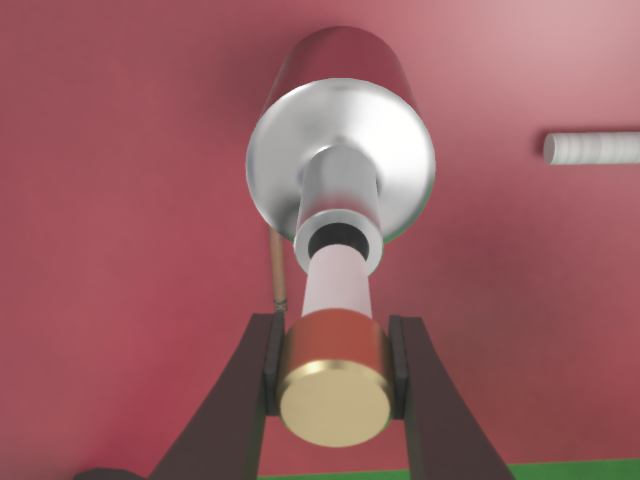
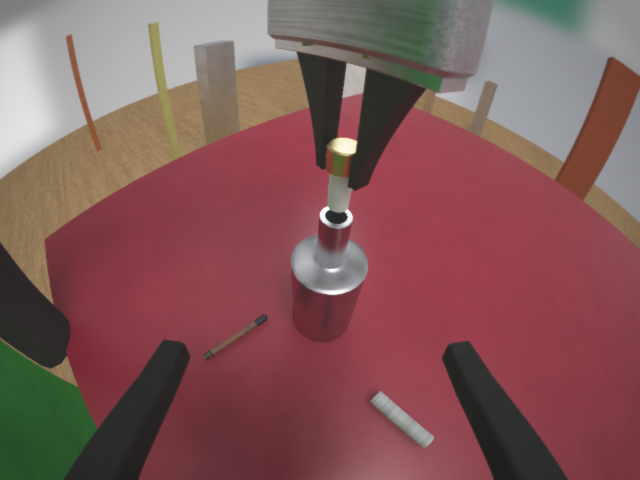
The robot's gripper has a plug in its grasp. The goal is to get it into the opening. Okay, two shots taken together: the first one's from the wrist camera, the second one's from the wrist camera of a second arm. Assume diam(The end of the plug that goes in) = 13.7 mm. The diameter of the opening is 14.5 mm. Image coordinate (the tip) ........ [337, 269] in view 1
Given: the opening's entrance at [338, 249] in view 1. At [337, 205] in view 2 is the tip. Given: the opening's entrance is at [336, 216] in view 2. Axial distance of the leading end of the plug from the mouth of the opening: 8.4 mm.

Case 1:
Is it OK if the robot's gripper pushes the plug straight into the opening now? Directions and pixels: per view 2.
Yes. It's lined up and straight, so push it straight in.
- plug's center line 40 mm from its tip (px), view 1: [334, 407]
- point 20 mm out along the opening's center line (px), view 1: [337, 300]
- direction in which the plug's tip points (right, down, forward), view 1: [0.04, -0.50, 0.86]
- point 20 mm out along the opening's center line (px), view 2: [339, 190]
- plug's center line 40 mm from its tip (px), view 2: [345, 146]
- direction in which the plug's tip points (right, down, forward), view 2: [-0.06, 0.68, 0.73]
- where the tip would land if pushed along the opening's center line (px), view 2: [336, 215]
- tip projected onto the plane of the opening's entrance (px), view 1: [338, 249]
